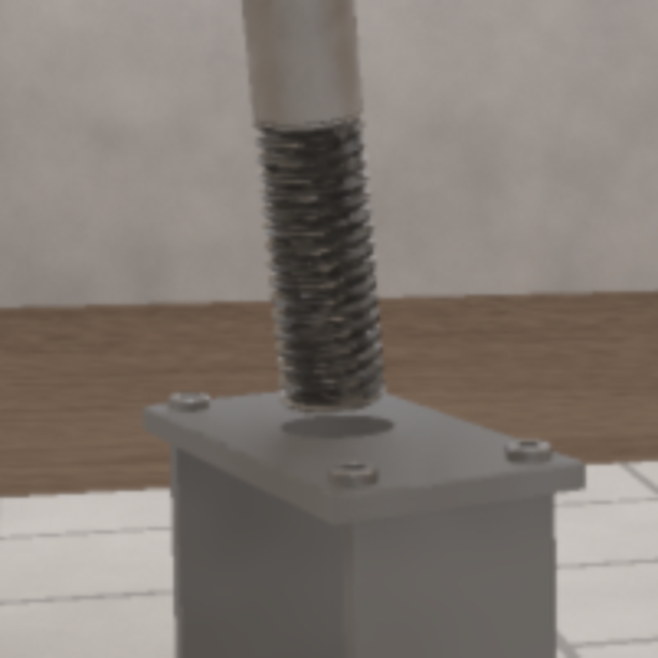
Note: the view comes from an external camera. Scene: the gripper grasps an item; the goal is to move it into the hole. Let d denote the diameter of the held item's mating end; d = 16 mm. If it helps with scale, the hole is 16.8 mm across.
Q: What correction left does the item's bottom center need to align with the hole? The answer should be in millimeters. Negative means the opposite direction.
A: -0.6

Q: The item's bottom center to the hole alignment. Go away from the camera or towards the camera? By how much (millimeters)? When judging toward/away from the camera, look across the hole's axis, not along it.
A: Can't tell exactly from this view: probably between 7.0 mm towards and 3.0 mm away. I'd look again from closer, or from another side.

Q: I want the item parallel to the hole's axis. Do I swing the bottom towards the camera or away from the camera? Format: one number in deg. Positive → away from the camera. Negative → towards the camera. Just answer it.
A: -11

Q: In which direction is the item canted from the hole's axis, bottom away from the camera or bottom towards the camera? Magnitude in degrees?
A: Away, 11°

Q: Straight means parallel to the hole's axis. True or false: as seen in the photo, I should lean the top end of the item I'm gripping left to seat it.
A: False

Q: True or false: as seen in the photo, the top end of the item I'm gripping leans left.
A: True

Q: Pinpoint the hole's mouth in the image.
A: (337, 426)

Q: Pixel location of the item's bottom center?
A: (332, 395)

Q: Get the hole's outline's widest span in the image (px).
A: 115 px

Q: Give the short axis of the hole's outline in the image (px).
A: 23 px

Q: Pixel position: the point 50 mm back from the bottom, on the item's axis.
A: (303, 59)

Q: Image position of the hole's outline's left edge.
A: (280, 427)

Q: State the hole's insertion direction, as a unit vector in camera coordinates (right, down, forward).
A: [0.02, 1.00, 0.09]

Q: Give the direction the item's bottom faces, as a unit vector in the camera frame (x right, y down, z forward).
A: [0.07, 0.96, 0.28]

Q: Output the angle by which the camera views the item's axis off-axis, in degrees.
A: 68°

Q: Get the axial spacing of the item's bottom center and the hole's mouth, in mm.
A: 4.6 mm

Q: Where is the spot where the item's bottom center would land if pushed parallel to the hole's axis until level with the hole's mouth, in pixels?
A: (333, 427)
